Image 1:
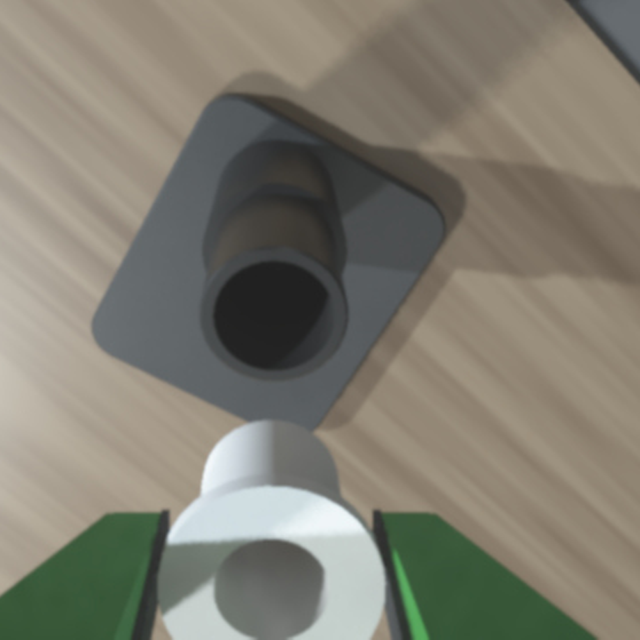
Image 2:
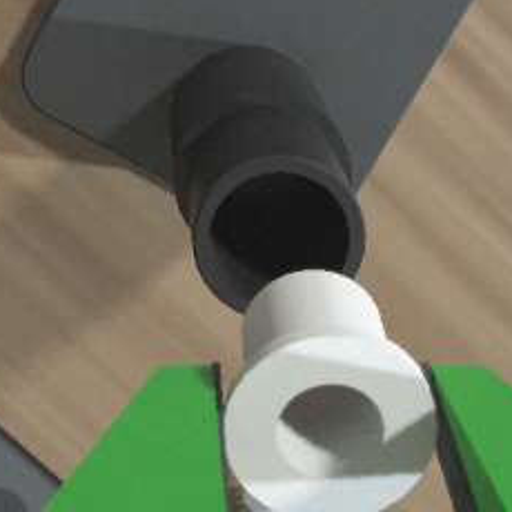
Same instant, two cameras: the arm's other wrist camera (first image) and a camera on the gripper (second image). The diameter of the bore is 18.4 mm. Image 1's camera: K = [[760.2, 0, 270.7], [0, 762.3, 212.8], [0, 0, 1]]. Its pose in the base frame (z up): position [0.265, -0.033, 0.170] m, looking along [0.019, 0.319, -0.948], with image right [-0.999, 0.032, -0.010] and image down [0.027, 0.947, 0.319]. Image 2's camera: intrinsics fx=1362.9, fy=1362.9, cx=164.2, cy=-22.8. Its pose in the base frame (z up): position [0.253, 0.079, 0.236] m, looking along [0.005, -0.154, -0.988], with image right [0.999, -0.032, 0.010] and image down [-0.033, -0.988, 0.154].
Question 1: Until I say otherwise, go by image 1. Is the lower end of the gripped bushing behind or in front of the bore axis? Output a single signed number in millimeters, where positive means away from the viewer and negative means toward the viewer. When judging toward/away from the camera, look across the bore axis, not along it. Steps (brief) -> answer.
Image 1: leading end at (271, 482), bore at (273, 317)
Image 2: leading end at (311, 333), bore at (279, 240)
Let g be the gap along the axis, d the offset away from image 1's camera, and s the offset to the right in image 1
s ≈ 0.0 mm
In image 1 it looks 17.7 mm out along the axis: 0.44 g + 0.9 d = 17.7
In image 2 it looks 10.0 mm out along the axis: 0.35 g - 0.9 d - 0.26 s = 10.0
Solving: g = 35.1 mm, d = 2.5 mm
Answer: 2.5
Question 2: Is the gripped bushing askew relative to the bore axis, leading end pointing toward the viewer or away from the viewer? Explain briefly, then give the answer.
If it were straight, the gripped bushing would be seen about 38° from end-on
It's seen about 31° from end-on
Its tail end leans 38 - 31 = 7° toward the viewer, so its leading end points away from the viewer
Answer: away
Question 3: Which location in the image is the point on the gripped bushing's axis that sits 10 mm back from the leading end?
(271, 539)
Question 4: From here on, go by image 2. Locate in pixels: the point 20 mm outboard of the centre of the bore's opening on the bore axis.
(295, 299)
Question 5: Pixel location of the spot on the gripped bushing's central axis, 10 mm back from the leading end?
(321, 388)
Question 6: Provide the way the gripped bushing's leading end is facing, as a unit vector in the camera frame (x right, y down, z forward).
[0.00, -0.28, 0.96]
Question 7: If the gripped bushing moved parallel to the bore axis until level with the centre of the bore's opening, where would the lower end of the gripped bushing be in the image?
(279, 222)
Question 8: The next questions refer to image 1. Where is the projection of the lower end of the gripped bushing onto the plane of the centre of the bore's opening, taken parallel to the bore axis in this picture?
(273, 331)
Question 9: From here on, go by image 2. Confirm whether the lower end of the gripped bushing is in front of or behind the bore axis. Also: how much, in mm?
2.3 mm in front
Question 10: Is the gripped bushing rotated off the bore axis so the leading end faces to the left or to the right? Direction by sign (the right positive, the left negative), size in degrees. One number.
2
